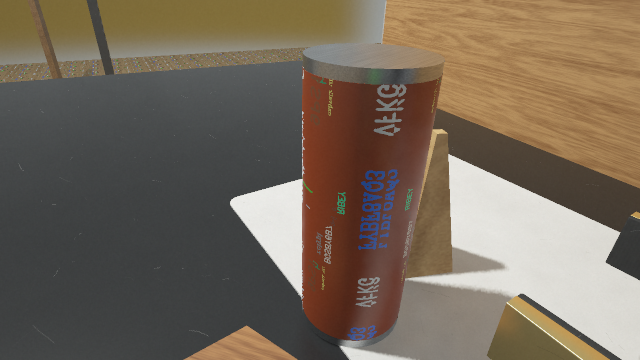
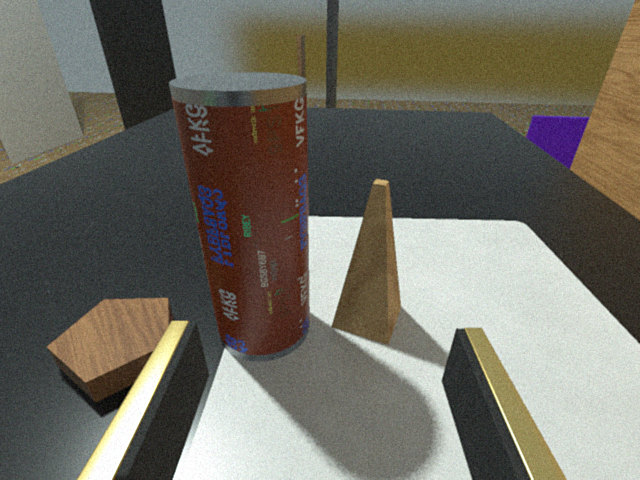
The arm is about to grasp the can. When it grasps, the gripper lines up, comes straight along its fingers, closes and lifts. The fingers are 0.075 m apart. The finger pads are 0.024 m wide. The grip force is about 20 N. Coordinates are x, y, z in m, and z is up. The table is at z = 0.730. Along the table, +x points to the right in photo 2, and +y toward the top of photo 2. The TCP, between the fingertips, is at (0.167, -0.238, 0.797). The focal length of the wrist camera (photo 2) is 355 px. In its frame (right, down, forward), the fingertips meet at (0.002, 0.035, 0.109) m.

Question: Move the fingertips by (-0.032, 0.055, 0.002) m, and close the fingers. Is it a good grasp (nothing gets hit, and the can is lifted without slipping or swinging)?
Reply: No

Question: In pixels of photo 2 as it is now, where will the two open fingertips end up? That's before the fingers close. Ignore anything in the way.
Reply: (165, 248) and (336, 251)

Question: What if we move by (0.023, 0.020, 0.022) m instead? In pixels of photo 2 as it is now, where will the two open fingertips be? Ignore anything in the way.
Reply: (281, 253) and (514, 257)

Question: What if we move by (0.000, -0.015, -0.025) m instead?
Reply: (203, 444) and (447, 451)

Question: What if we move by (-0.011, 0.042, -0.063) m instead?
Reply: (225, 371) and (374, 375)

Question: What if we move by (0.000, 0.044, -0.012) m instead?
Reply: (236, 290) and (410, 293)

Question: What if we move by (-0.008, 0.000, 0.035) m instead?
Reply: (151, 254) and (444, 259)

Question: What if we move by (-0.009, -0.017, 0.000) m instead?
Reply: (151, 399) and (432, 406)

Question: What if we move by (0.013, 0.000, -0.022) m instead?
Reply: (254, 394) and (474, 400)

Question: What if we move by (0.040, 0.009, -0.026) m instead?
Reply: (329, 379) and (534, 384)
